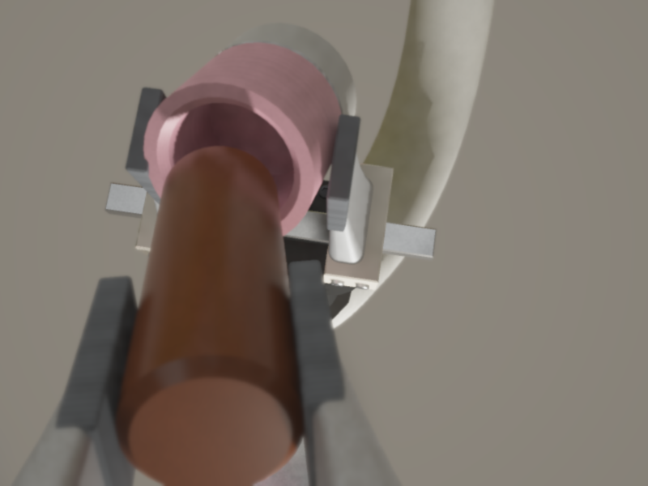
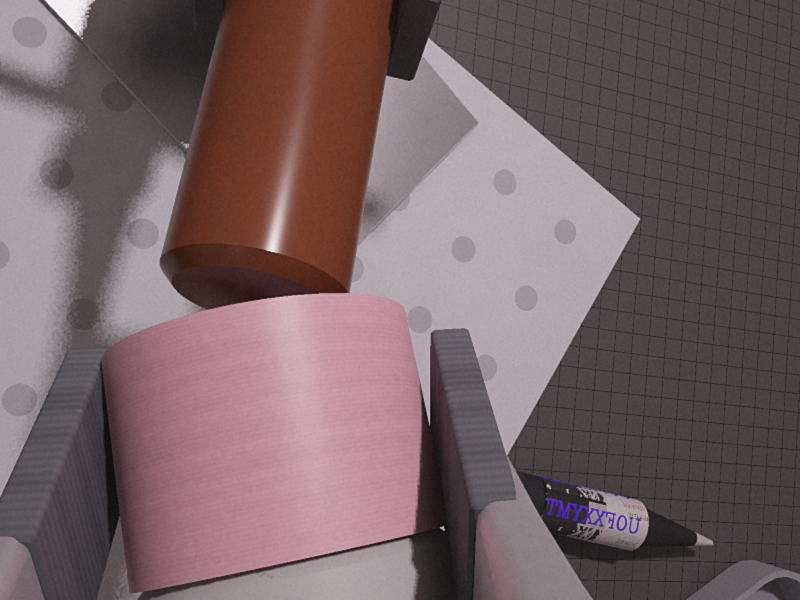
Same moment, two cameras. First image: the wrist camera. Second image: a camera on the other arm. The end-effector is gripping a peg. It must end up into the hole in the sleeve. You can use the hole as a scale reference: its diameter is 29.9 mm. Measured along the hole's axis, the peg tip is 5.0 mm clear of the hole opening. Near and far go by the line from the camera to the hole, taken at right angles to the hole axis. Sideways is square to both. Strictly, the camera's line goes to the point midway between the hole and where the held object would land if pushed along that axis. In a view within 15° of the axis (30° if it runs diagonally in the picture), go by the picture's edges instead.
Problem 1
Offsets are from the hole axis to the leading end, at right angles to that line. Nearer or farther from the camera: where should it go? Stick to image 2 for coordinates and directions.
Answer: farther

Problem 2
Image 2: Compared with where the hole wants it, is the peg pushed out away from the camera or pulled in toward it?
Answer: Pulled in

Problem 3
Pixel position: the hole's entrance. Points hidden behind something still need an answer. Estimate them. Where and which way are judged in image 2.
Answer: [258, 341]

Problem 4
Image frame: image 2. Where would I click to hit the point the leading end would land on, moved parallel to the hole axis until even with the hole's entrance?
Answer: [258, 334]

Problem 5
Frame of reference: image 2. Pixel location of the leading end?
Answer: [252, 298]

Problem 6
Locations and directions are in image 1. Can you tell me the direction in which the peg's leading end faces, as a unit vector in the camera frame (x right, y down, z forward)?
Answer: [-0.11, -0.50, 0.86]

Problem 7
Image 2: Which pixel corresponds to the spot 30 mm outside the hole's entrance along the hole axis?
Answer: [224, 139]

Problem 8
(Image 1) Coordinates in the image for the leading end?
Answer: [220, 195]

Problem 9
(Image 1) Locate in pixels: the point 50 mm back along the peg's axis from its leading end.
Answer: [215, 334]

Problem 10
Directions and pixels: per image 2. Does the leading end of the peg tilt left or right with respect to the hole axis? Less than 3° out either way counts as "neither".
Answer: left

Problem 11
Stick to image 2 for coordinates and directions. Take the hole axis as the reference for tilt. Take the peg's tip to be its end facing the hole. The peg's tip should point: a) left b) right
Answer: b

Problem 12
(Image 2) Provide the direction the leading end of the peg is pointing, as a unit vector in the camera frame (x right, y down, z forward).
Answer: [-0.13, 0.93, -0.35]

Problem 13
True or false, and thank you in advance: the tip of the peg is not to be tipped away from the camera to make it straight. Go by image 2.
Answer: False

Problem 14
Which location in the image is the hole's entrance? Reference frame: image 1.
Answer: [227, 169]

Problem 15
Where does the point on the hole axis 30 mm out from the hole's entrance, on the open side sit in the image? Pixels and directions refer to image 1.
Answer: [171, 240]

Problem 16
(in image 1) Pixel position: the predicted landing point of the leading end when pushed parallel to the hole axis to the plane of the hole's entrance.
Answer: [228, 185]

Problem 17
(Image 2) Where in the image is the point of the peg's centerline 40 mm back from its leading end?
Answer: [305, 46]

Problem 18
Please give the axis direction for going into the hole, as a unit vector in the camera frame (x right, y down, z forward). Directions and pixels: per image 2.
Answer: [0.20, 0.95, -0.24]
